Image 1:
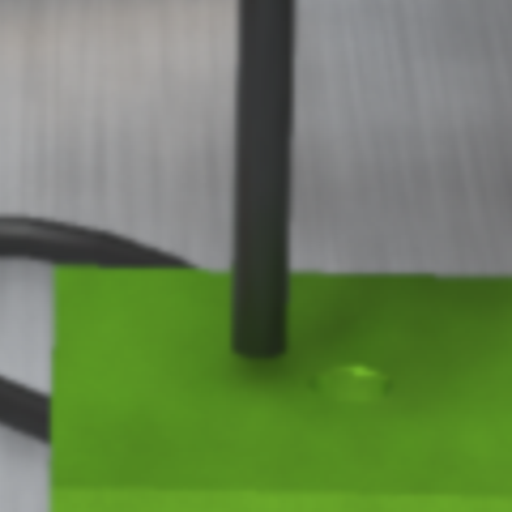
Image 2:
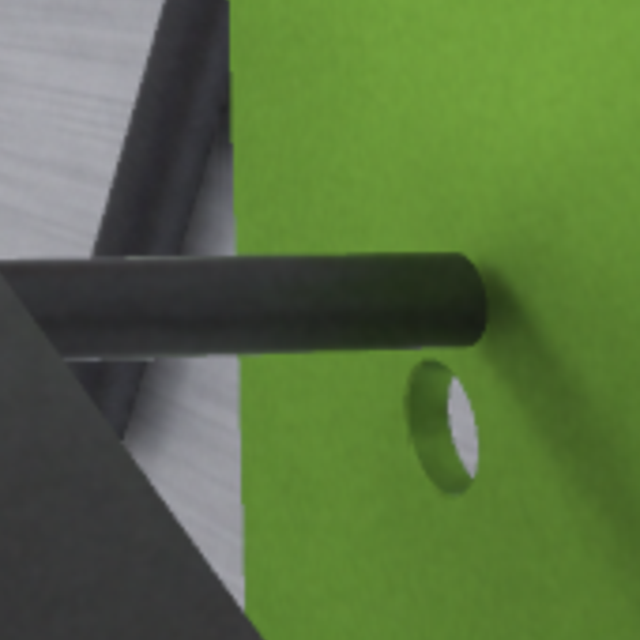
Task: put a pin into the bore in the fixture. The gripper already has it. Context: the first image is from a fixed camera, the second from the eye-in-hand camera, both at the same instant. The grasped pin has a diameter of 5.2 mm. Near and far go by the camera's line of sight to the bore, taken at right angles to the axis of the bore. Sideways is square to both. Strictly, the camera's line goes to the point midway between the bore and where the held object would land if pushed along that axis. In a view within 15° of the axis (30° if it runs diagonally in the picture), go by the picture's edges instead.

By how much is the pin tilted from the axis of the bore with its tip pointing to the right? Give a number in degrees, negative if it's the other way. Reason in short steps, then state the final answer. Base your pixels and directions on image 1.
Tip at [258, 347]
30 mm back along its center line: [266, 29]
If it were straight, that would be at [271, 29]
The difference has a component of 5.1 px to the left
At about 11.46 px/mm, that's 5.1 / 11.46 = 0.4 mm
Its tail end leans asin(0.4 / 30) = 1° that way, so its tip points to the right
So: +1

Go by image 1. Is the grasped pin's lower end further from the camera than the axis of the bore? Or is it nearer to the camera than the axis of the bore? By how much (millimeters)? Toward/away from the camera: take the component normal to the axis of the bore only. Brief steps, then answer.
Image 1: tip at [258, 347], bore at [351, 384]
Image 2: tip at [460, 299], bore at [439, 428]
Let g be the gap along the axis, d the offset away from image 1's camera, and s the offset to the right in image 1
s ≈ -8.4 mm
In image 1 it looks 3.0 mm out along the axis: 0.93 g + 0.38 d = 3.0
In image 2 it looks -2.5 mm out along the axis: 0.83 g - 0.53 d + 0.16 s = -2.5
Solving: g = 1.4 mm, d = 4.4 mm
So: 4.4 mm further

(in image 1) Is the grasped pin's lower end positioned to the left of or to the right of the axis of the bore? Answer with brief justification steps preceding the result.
Tip at [258, 347], bore at [351, 384]
Gap along the axis ≈ 1.4 mm
Pushed straight in, it lands at [258, 362]
Its miss has a component of 93.7 px to the left
Scale that way ≈ 11.21 px/mm
Offset = 93.7 / 11.21 = 8.4 mm
So: Left

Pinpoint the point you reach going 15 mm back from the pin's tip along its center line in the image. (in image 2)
[237, 304]

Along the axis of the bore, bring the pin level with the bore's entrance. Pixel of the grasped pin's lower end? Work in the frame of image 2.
[480, 298]
